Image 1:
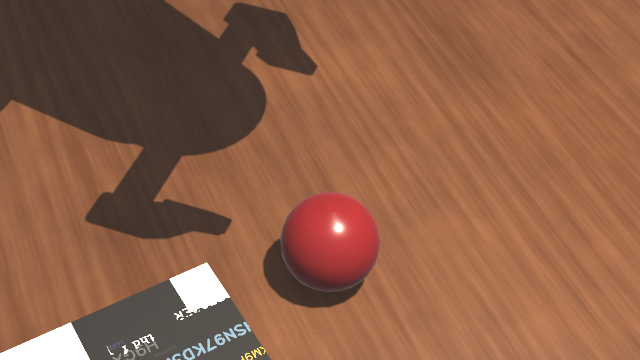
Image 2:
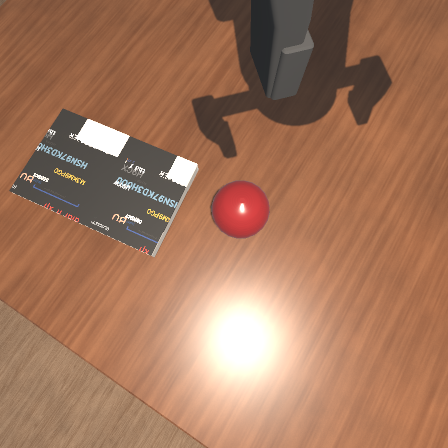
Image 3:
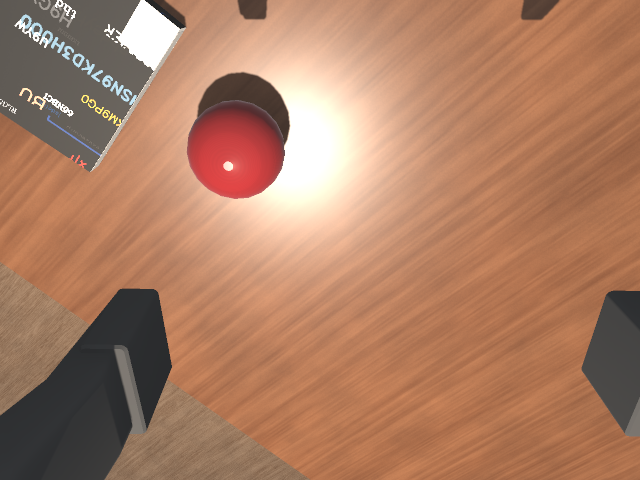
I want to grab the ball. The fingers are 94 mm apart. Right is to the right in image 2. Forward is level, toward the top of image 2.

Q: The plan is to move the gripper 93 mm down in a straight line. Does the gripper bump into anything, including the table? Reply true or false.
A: false
